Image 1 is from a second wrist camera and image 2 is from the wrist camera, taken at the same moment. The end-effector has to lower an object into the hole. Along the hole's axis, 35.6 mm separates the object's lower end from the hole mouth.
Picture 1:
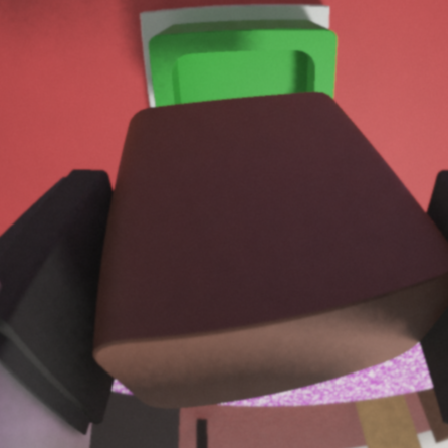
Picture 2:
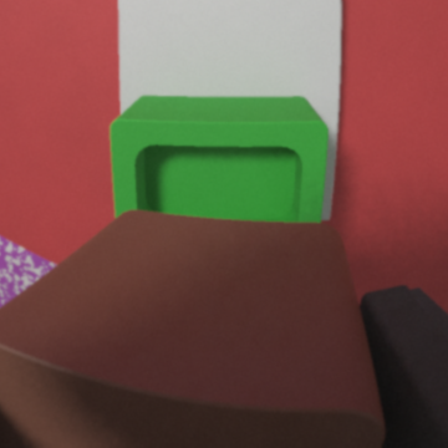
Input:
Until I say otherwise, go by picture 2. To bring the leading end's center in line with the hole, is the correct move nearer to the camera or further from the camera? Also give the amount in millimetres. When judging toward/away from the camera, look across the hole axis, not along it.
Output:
0 mm

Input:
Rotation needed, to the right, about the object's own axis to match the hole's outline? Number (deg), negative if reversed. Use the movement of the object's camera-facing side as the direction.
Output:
0.0

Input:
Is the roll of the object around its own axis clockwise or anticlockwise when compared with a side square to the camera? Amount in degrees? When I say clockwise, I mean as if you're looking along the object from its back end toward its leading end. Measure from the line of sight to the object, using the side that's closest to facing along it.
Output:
14.2° anticlockwise

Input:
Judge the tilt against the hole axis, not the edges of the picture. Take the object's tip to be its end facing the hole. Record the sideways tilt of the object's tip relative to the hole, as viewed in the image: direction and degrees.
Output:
Right, 7.9°

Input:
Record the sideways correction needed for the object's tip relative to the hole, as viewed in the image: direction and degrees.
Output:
Left, 7.9°

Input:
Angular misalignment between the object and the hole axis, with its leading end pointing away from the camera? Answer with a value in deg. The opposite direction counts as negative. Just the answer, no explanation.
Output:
6.9

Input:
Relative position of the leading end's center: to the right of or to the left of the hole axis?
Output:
right

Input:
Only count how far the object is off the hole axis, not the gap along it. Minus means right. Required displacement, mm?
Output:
2 mm
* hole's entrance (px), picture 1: (244, 95)
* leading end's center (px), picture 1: (236, 153)
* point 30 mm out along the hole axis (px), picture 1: (248, 140)
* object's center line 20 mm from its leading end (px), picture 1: (257, 230)
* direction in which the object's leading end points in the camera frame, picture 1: [-0.23, -0.57, 0.79]
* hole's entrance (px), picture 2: (217, 194)
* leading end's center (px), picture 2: (222, 280)
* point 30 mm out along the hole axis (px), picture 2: (210, 262)
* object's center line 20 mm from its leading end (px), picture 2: (196, 349)
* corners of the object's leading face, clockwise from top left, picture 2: (112, 205), (345, 221), (329, 339), (117, 316)
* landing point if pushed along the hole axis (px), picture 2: (227, 194)
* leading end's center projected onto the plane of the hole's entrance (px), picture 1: (235, 96)
